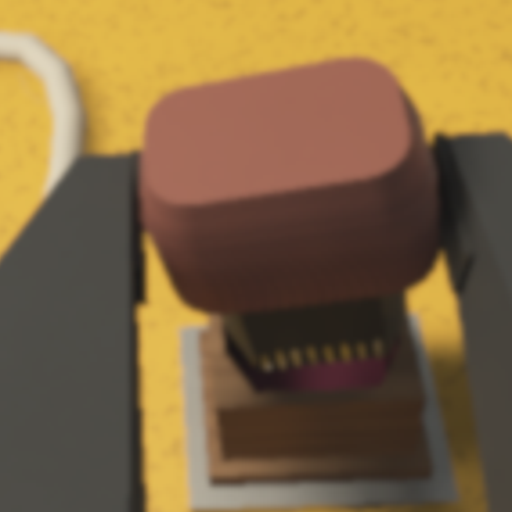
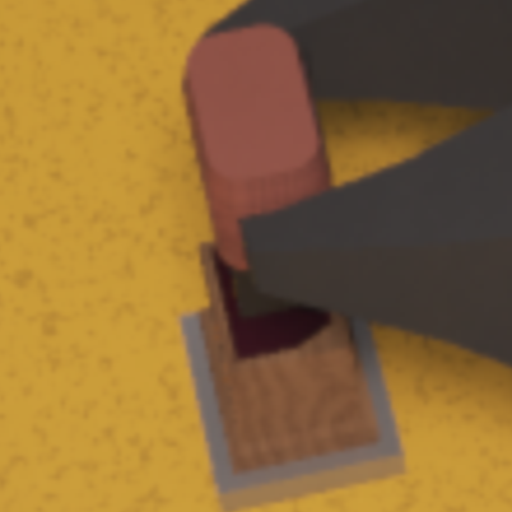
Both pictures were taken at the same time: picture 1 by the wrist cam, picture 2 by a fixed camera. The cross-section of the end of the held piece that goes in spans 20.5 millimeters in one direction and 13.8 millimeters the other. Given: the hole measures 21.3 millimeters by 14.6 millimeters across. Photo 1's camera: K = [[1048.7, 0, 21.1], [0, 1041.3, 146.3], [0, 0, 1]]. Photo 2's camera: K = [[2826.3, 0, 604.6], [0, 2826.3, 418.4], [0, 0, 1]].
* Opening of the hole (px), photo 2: (273, 294)
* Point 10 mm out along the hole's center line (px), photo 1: (310, 296)
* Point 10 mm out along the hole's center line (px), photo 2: (264, 249)
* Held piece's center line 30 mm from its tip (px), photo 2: (255, 124)
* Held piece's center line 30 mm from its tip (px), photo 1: (278, 161)
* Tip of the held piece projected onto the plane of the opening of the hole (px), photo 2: (283, 290)
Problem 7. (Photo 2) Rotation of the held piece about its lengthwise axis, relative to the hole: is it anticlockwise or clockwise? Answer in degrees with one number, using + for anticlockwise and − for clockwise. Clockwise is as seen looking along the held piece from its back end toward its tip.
0
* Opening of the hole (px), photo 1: (309, 336)
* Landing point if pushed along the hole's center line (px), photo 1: (314, 347)
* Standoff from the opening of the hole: 9.3 mm
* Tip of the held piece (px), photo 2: (275, 248)
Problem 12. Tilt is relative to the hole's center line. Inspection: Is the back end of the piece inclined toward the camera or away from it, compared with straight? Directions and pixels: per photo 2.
The back end is inclined 7° toward the camera.
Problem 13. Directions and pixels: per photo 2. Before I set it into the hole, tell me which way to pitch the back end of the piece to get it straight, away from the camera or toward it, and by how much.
Away from the camera by 7°
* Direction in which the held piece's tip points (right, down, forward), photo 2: [-0.01, 0.49, 0.87]
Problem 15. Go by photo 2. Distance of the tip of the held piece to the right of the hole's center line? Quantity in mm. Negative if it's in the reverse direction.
1.5
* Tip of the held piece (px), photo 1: (315, 311)
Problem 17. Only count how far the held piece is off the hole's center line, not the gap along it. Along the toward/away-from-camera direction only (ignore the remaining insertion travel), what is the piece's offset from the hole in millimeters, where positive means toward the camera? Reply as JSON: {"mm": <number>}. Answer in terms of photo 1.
{"mm": 1.5}
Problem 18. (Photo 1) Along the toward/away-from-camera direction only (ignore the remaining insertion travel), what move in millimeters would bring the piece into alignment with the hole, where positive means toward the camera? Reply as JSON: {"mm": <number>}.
{"mm": -1.5}
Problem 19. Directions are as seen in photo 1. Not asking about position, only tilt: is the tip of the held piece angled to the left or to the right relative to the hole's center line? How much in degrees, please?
Right, 7°
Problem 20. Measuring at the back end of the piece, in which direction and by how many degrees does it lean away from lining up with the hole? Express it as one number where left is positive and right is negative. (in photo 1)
+7°
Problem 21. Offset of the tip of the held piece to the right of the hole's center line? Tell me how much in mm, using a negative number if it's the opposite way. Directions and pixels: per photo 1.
0.6
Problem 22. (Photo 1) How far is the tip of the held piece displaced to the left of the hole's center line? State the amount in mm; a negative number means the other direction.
-0.6
